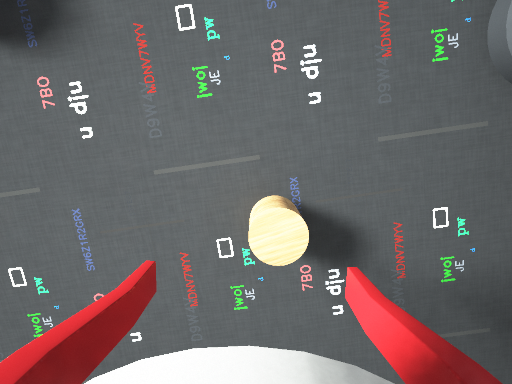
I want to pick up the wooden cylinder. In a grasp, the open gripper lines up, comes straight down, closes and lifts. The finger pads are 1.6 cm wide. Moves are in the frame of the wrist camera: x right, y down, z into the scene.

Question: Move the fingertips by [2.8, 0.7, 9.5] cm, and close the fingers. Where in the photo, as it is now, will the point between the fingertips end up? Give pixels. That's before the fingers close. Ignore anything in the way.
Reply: [287, 253]

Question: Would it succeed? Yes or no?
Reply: No

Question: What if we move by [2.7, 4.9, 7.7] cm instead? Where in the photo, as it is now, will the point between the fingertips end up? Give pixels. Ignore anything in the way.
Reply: [289, 313]

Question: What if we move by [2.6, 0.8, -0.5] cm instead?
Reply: [305, 299]
